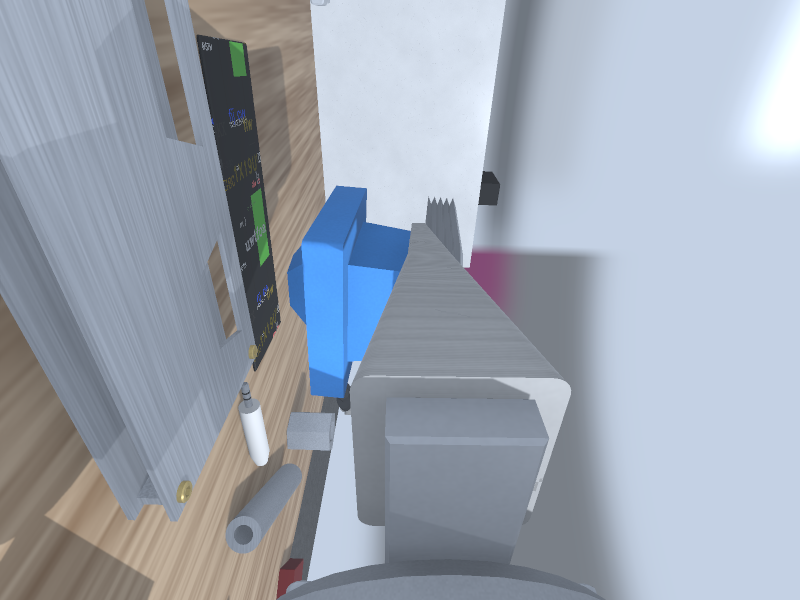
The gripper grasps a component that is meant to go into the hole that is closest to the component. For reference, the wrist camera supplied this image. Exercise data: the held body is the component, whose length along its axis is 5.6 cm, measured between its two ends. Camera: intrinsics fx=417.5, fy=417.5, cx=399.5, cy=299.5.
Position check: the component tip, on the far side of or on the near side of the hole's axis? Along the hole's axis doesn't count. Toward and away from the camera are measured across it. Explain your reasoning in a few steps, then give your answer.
Leading end at (291, 283), hole at (222, 298)
Gap along the axis ≈ 20.9 mm
Pushed straight in, it lands at (232, 281)
Its miss has a component of 9.8 px to the far side
Scale that way ≈ 1.19 px/mm
Offset = 9.8 / 1.19 = 8.2 mm
Final answer: Far side

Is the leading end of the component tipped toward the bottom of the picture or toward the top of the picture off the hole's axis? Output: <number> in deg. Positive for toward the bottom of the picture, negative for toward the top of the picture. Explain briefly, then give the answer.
Leading end at (291, 283)
30 mm back along its center line: (375, 291)
If it were straight, that would be at (376, 286)
The difference has a component of 4.7 px toward the bottom of the picture
At about 2.81 px/mm, that's 4.7 / 2.81 = 1.7 mm
Its back end leans asin(1.7 / 30) = 3° that way, so its leading end points toward the top of the picture
Final answer: -3

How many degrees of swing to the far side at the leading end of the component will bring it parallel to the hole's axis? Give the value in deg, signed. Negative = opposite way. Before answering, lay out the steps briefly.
If it were straight, the component would be seen about 76° from end-on
It's seen about 75° from end-on
Its back end leans 76 - 75 = 1° to the near side, so its leading end points to the far side
Final answer: -1
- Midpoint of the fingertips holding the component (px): (415, 298)
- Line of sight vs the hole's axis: 67°
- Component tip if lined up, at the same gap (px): (284, 300)
